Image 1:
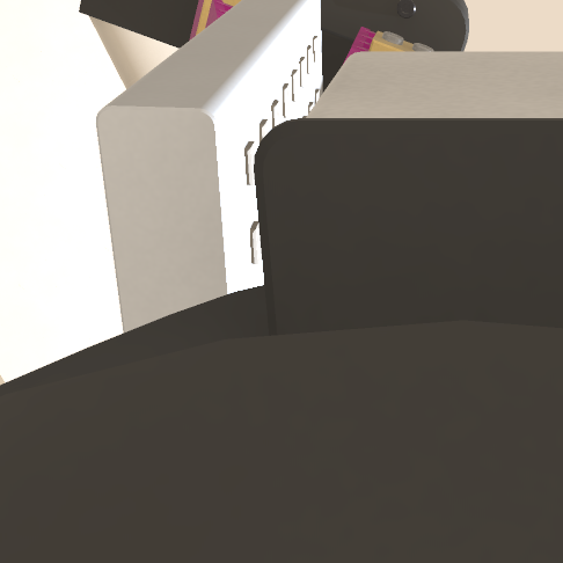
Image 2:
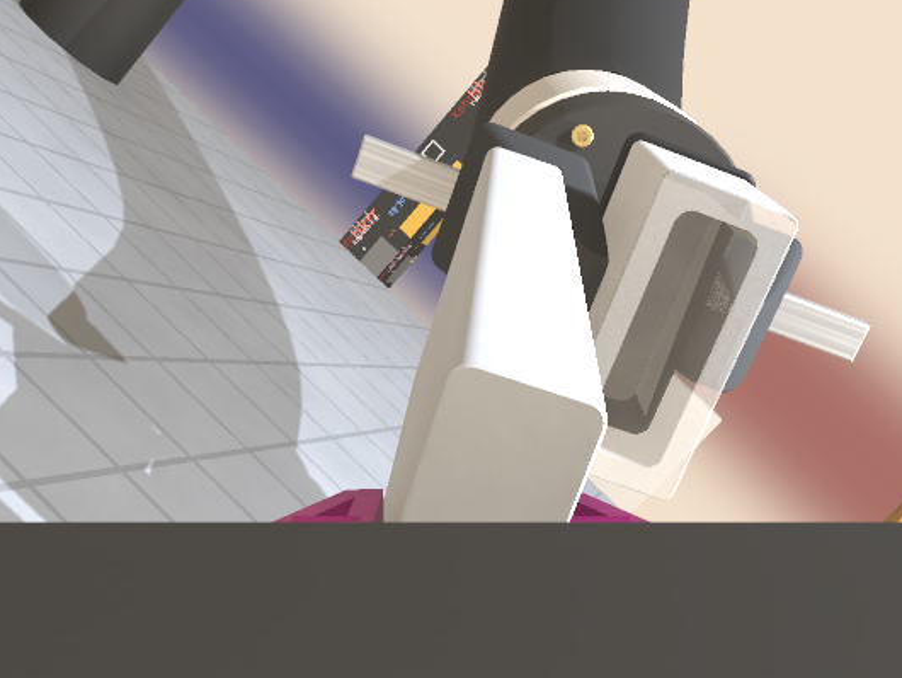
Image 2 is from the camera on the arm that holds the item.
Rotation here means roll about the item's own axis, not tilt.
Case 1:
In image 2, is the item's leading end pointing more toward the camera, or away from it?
Away

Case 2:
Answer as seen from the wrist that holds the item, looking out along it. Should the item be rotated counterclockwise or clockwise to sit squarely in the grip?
Counterclockwise

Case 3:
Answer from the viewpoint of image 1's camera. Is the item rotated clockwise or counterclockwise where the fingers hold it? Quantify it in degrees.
Counterclockwise, 17.9 degrees
